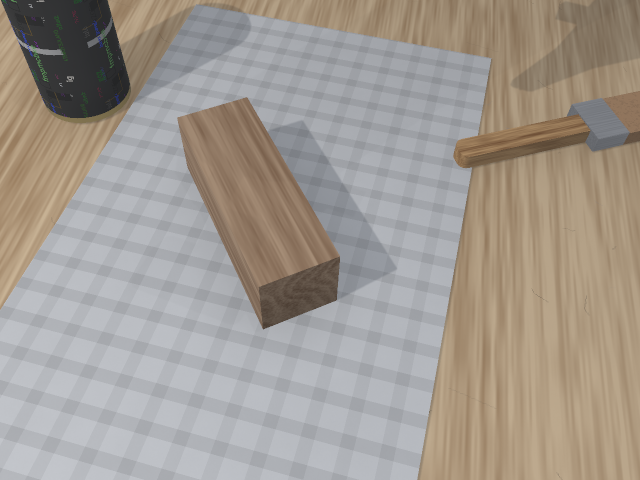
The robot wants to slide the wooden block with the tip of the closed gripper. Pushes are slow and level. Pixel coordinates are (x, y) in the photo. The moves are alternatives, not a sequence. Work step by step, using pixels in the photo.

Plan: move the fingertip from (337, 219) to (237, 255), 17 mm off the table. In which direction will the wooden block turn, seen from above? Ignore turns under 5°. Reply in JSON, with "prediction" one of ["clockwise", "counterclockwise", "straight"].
Center of mass: (254, 206)
Looking along the push, its line passes 26 mm left of the center of mass.
Pushing on the left turns it clockwise.
Answer: {"prediction": "clockwise"}

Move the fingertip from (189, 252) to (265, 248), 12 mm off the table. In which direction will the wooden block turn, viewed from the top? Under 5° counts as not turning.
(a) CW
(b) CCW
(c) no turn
Center of mass: (254, 206)
Looking along the push, its line passes 25 mm right of the center of mass.
Pushing on the right turns it counterclockwise.
Answer: b

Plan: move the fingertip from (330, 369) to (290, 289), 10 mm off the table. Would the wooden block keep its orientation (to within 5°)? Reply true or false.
Center of mass: (254, 206)
The line of the push goes through the center of mass.
That leaves almost no lever to turn it.
Answer: true

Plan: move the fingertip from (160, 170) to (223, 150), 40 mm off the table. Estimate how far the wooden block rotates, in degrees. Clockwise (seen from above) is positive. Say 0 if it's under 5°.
Center of mass: (254, 206)
Looking along the push, its line passes 39 mm left of the center of mass.
Pushing on the left turns it clockwise.
Answer: 18

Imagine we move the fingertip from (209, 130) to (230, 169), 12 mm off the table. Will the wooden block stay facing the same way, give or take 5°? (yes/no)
Center of mass: (254, 206)
The line of the push goes through the center of mass.
That leaves almost no lever to turn it.
Answer: yes

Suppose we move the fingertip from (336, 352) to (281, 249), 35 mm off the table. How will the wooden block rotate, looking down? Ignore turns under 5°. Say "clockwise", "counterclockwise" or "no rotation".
Center of mass: (254, 206)
The line of the push goes through the center of mass.
That leaves almost no lever to turn it.
Answer: no rotation
